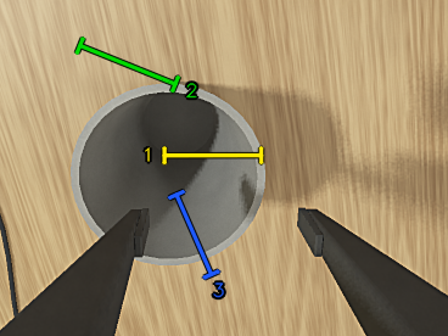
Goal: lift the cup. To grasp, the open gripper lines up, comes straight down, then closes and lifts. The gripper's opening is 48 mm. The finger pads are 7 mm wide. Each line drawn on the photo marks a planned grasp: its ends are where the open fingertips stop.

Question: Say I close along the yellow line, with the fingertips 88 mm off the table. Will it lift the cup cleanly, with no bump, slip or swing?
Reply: Yes
